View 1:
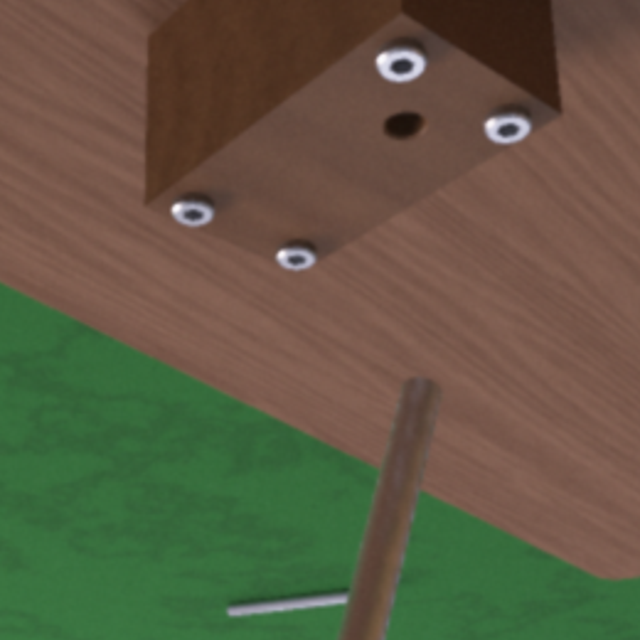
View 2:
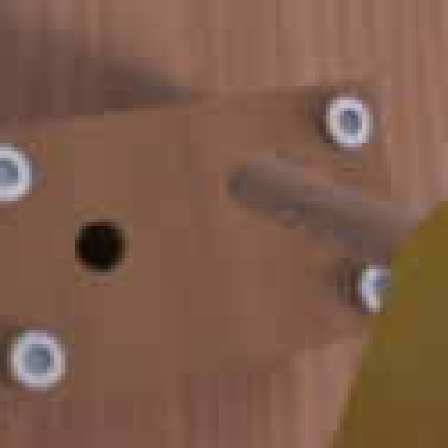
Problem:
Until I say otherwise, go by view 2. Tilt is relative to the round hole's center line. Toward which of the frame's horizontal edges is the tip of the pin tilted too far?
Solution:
Toward the top edge
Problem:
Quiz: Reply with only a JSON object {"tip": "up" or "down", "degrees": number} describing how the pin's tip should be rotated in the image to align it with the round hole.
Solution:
{"tip": "down", "degrees": 20}
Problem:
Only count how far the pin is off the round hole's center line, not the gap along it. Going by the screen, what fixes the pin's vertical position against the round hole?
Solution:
Bring it lower
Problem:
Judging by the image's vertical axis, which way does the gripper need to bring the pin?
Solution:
Down
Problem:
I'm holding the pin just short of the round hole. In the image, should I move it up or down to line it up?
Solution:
down
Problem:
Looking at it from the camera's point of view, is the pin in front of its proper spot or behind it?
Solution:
behind
